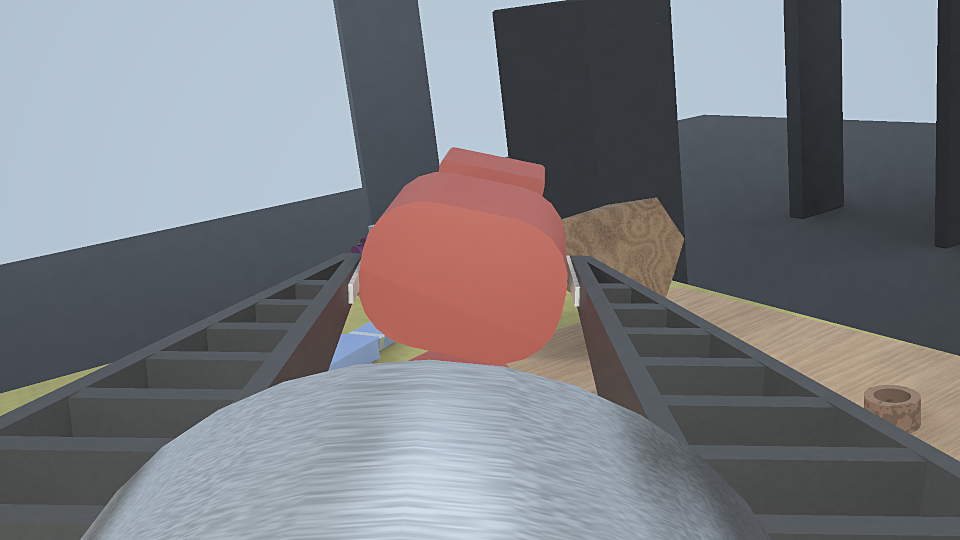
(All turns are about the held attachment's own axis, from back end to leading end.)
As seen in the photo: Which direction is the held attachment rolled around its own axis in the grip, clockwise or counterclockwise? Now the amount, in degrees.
clockwise, 10°
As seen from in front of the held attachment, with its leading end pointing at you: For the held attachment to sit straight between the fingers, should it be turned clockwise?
yes
